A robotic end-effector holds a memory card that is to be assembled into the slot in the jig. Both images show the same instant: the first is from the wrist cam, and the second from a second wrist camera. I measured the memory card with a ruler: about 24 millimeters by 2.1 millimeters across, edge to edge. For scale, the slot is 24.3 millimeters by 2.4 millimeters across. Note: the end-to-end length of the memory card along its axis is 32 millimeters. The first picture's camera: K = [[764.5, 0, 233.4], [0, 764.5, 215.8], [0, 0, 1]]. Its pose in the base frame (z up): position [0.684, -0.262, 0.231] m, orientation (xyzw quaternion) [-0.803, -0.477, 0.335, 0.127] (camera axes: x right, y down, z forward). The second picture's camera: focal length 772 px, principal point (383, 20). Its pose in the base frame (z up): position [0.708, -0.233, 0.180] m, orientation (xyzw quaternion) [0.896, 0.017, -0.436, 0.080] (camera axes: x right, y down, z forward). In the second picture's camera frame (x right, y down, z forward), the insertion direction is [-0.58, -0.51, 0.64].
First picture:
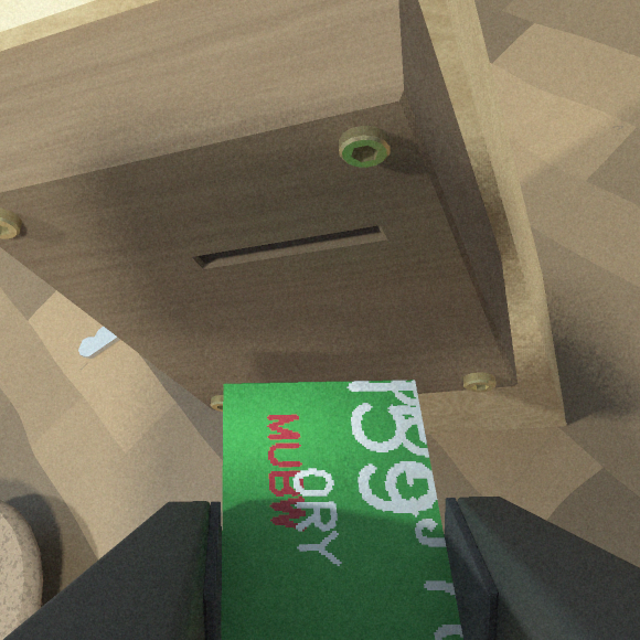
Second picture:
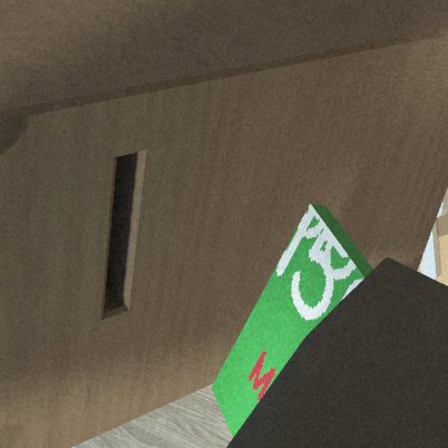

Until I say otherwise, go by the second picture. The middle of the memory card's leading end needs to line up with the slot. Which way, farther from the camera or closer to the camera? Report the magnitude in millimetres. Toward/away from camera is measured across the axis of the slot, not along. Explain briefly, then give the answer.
The second picture: leading end at (267, 296), slot at (122, 240)
The first picture: leading end at (318, 385), slot at (285, 248)
Let g be the gap along the axis, d the offset away from the second picture's camera, and s the offset to the right in the second picture
s ≈ 9.9 mm
In the second picture it looks 13.0 mm out along the axis: 0.78 g + 0.62 d - 0.04 s = 13.0
In the first picture it looks 4.9 mm across the axis (right is positive): -0.68 d + 0.74 s = 4.9
Solving: g = 14.3 mm, d = 3.6 mm
Answer: 3.6 mm closer
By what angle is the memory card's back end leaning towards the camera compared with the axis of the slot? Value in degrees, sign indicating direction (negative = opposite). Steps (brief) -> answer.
If it were straight, the memory card would be seen about 60° from end-on
It's seen about 49° from end-on
Its back end leans 60 - 49 = 11° closer to the camera, so its leading end points farther from the camera
Answer: 11
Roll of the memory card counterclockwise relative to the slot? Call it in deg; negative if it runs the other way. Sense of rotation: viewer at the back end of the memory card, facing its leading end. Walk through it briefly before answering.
Across its leading end, its midline runs from (218, 385) to (317, 203)
Matched to the slot, that would run from (257, 379) to (278, 205)
So it's rolled about 22° clockwise
Answer: -22
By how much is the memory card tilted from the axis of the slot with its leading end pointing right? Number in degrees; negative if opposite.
3
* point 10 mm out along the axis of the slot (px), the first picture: (282, 320)
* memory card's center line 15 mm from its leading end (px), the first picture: (328, 501)
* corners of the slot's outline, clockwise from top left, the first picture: (196, 258), (377, 228), (382, 238), (204, 267)
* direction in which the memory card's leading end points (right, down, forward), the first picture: [0.00, -0.73, 0.68]
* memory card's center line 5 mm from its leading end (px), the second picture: (285, 329)
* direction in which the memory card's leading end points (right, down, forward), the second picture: [-0.50, -0.40, 0.77]
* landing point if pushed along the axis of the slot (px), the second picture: (209, 208)
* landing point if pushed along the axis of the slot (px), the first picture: (320, 285)
